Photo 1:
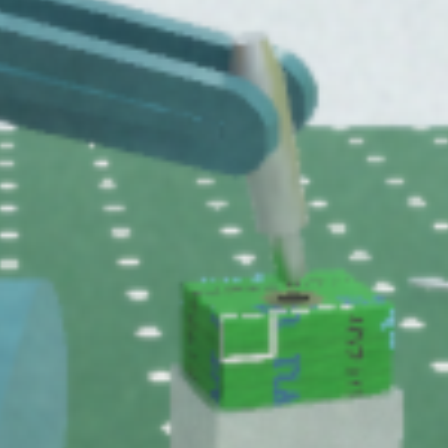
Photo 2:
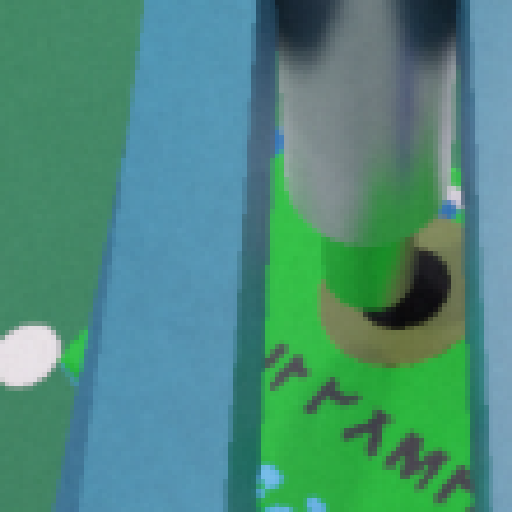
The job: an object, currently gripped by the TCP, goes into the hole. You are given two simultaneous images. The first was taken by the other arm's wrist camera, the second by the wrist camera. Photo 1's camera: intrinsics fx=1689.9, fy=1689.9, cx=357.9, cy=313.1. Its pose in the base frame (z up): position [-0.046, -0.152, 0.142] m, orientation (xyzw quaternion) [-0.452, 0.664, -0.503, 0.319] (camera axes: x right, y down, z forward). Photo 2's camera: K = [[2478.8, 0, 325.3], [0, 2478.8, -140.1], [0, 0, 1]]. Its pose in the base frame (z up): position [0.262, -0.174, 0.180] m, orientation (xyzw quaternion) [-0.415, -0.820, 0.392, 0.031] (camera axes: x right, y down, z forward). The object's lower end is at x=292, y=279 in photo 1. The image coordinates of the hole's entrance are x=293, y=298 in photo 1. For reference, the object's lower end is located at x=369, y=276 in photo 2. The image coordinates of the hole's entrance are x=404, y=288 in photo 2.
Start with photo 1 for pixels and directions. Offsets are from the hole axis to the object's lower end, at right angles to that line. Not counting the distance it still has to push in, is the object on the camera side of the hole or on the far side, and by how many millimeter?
On the far side, 1.6 mm.
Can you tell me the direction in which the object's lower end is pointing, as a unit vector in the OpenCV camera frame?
[0.14, 0.87, 0.48]
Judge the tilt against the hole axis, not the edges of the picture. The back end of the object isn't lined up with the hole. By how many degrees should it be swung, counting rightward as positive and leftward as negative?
+10°
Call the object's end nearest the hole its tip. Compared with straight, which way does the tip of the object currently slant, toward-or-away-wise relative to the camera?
Away from the camera
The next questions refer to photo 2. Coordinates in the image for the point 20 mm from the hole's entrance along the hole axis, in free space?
x=311, y=86
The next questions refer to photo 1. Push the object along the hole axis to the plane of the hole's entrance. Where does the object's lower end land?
x=291, y=296
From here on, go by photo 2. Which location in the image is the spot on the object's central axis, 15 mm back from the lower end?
x=367, y=134
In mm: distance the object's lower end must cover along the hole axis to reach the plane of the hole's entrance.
3.1 mm
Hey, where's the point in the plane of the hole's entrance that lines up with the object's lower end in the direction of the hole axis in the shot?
x=382, y=305
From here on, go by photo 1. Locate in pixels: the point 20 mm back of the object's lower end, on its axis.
x=273, y=176
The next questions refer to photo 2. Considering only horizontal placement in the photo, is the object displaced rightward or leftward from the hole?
It's displaced leftward.
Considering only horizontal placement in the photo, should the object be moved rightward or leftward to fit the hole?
It should be moved rightward.
